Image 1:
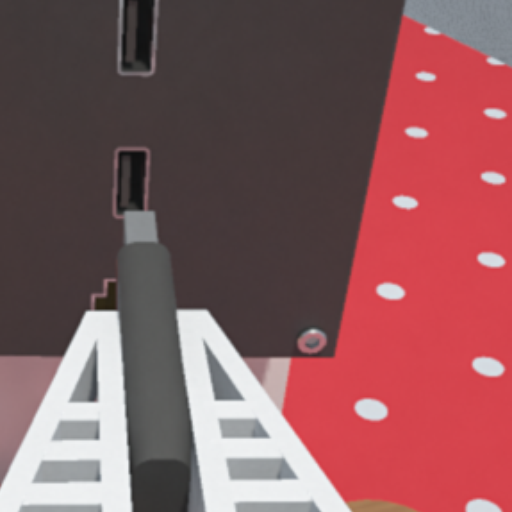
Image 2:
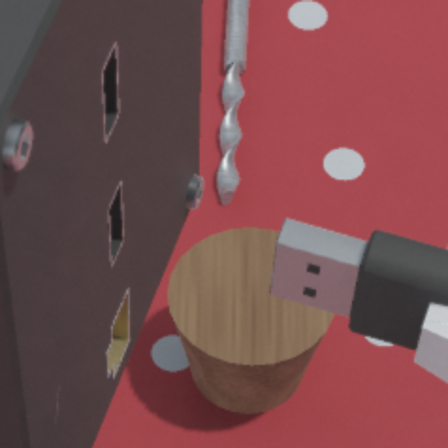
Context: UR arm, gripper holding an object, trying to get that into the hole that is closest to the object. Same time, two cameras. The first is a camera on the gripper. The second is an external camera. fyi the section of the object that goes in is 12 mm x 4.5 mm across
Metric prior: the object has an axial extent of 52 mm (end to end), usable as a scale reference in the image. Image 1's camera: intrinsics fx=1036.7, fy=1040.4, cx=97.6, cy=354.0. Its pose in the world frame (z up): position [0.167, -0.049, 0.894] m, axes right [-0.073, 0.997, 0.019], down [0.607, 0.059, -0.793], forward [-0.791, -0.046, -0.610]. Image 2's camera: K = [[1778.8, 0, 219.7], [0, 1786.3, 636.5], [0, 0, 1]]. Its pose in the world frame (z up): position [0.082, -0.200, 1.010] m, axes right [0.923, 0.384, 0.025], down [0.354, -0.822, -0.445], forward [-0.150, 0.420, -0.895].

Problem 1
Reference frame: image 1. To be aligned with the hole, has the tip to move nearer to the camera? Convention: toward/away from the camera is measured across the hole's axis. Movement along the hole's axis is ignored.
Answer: no

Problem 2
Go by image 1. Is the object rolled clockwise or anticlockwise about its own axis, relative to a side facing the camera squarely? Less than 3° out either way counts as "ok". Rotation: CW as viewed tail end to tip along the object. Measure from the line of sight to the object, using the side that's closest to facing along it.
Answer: clockwise

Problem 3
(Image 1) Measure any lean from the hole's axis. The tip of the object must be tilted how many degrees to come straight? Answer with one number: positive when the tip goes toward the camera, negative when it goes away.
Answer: -2°

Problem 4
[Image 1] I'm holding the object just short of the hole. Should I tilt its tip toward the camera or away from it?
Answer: Away from the camera.
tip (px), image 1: [138, 244]
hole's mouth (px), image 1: [131, 183]
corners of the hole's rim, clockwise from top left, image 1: [117, 150], [147, 150], [143, 216], [115, 215]
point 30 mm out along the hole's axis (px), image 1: [139, 283]
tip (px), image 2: [276, 256]
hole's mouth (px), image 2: [116, 224]
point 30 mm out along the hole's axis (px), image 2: [320, 280]
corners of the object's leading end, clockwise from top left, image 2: [285, 216], [278, 270], [268, 295], [275, 242]
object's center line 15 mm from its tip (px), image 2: [381, 286]
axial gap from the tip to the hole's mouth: 24 mm
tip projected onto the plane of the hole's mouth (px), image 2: [115, 213]
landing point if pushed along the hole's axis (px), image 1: [131, 170]
